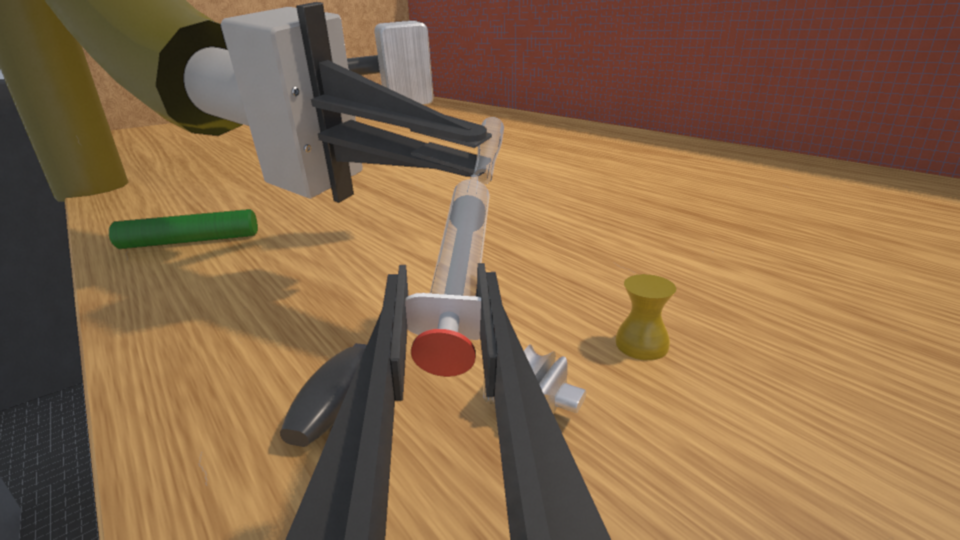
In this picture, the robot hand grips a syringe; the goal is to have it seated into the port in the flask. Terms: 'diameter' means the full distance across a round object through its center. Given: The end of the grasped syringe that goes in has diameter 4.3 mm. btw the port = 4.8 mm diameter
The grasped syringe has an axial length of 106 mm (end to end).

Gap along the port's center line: 8.7 mm
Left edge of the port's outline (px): (477, 175)

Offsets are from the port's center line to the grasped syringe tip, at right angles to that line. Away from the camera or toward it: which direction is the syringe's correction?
Away from the camera.

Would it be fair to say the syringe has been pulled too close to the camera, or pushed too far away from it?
pulled
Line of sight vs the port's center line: 27 deg

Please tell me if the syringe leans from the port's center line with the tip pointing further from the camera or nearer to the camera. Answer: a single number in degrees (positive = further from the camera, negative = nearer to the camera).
-1

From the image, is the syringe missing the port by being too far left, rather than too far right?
Yes

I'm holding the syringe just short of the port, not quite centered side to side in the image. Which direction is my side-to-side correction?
Rightward.
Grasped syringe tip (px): (474, 177)
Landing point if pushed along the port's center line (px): (476, 169)
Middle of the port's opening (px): (482, 176)
